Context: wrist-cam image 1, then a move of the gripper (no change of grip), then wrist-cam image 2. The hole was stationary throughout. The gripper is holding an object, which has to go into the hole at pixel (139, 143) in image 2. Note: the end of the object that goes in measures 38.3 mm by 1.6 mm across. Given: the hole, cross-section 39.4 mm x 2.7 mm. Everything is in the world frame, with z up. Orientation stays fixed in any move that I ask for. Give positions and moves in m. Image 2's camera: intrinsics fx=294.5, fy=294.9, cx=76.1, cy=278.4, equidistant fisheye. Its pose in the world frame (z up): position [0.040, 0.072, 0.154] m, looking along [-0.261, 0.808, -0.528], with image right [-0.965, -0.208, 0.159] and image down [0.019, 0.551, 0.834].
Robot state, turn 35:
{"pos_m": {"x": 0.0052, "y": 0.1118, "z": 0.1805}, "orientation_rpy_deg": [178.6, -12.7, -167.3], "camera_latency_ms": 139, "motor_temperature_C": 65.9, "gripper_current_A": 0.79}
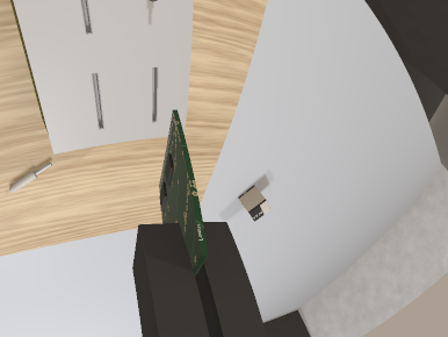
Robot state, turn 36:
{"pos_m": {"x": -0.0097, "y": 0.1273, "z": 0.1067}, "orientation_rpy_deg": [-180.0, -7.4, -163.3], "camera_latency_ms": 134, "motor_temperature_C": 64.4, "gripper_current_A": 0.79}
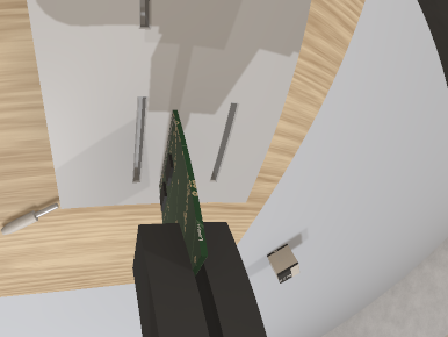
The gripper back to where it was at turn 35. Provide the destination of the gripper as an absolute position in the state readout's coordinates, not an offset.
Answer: {"x": 0.0052, "y": 0.1118, "z": 0.1805}
